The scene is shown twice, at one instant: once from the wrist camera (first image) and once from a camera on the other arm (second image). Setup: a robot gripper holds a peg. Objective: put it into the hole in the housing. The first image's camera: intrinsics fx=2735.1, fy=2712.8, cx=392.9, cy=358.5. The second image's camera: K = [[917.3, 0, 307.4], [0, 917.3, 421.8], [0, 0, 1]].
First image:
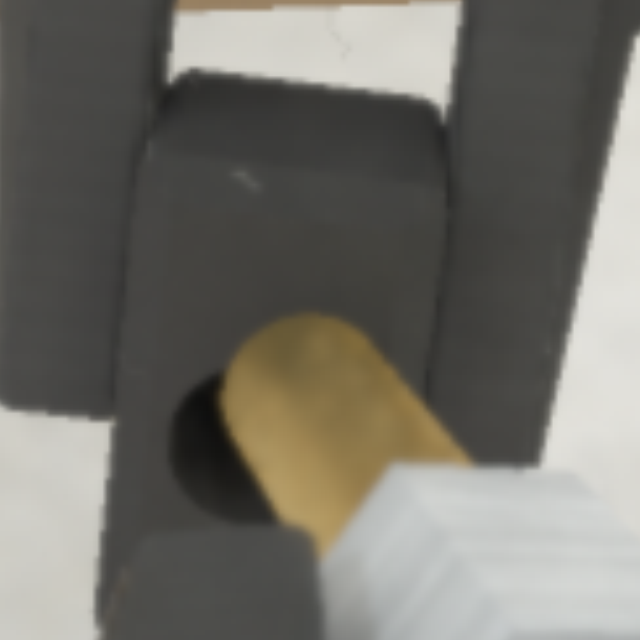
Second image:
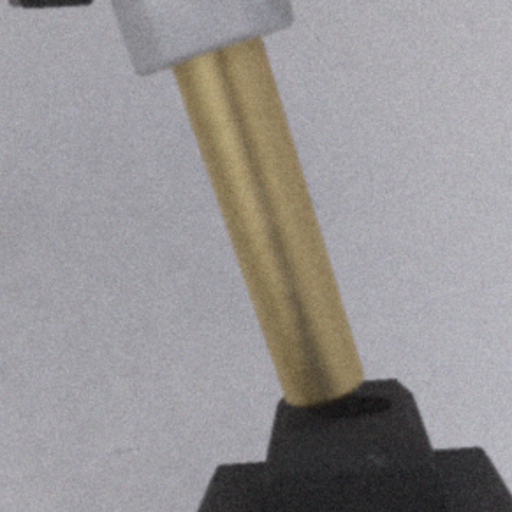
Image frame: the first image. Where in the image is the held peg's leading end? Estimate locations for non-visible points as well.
(302, 390)

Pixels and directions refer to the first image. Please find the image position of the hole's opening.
(254, 447)

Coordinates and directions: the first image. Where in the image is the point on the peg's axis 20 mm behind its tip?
(373, 491)

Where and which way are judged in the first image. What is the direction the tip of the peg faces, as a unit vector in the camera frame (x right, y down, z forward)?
[-0.22, -0.26, 0.94]

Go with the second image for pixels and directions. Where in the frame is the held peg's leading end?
(327, 393)

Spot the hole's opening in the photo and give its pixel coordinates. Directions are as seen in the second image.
(349, 406)

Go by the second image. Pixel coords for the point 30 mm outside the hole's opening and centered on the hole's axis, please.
(331, 157)

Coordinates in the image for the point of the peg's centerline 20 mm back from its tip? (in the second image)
(274, 231)

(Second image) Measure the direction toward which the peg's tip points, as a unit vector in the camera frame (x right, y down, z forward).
[0.30, 0.88, 0.36]

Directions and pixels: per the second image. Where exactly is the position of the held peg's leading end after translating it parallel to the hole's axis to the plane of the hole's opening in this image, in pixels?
(329, 420)

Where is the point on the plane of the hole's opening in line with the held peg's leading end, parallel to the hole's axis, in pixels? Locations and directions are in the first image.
(304, 371)

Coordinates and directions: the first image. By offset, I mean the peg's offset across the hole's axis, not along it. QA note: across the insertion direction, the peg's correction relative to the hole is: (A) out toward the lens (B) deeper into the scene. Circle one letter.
B

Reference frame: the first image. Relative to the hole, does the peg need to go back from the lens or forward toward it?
Back from the lens, 5 mm.

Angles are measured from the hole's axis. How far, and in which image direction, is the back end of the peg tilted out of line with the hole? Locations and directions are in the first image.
13° to the right

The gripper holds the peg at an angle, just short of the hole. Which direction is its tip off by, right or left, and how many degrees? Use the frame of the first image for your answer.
Left, 13 degrees

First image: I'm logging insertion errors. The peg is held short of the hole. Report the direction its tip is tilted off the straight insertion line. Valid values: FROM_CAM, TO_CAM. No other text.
FROM_CAM

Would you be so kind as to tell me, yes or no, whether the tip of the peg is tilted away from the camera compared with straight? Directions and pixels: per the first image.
Yes

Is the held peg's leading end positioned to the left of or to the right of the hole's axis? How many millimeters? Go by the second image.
3 mm left

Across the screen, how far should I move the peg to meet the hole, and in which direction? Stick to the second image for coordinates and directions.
3 mm to the right
